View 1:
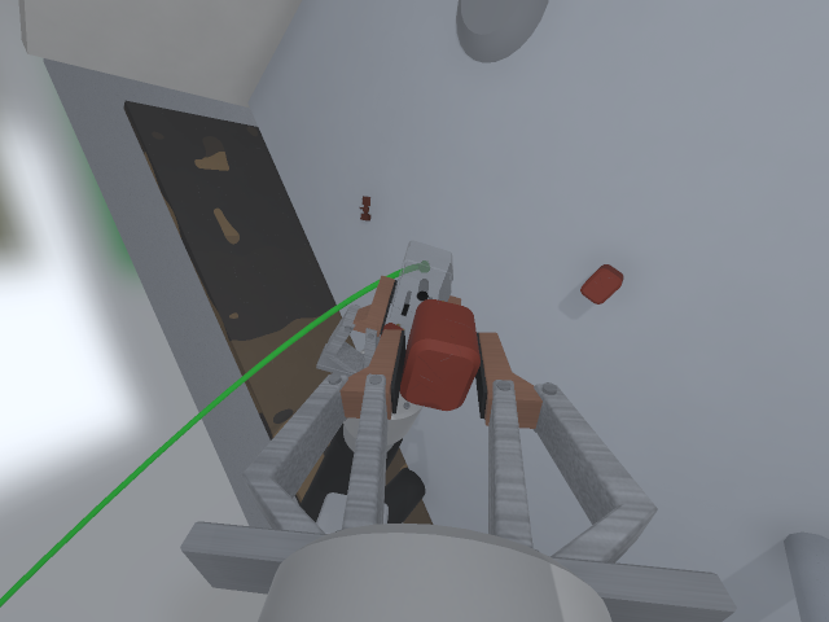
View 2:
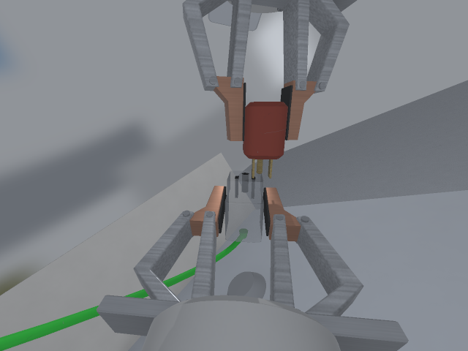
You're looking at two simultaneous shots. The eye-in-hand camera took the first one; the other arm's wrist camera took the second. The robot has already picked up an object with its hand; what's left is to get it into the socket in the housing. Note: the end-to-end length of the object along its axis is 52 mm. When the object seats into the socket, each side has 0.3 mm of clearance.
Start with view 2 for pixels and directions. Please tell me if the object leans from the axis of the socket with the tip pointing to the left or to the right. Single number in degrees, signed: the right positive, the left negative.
0
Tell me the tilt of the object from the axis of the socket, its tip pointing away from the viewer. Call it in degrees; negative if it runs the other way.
0
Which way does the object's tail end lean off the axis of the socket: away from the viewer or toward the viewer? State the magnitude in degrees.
0°
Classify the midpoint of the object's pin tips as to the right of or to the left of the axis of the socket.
right
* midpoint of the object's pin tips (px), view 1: (439, 313)
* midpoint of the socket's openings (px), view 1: (419, 305)
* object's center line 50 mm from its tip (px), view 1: (438, 378)
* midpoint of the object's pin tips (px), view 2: (260, 175)
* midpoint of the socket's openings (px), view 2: (245, 175)
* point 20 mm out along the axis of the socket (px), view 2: (246, 150)
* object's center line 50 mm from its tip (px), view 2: (264, 107)
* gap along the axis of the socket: 0.9 mm
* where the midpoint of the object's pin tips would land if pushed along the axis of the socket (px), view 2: (260, 176)
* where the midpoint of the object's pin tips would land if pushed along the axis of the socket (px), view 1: (439, 312)
